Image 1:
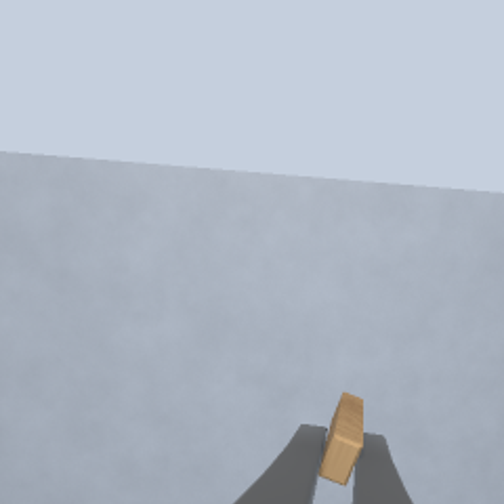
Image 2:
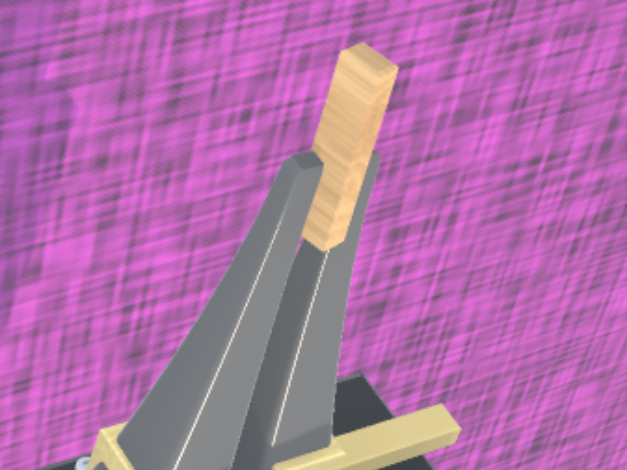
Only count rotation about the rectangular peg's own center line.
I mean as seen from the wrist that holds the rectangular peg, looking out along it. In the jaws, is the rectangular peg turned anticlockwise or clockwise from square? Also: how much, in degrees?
clockwise, 14 degrees
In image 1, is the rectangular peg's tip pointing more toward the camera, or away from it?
away
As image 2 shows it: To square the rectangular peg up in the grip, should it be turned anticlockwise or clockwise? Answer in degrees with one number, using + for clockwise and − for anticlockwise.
+14
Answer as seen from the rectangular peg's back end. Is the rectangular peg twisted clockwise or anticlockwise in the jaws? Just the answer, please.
clockwise
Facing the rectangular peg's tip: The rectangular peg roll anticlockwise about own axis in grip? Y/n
yes
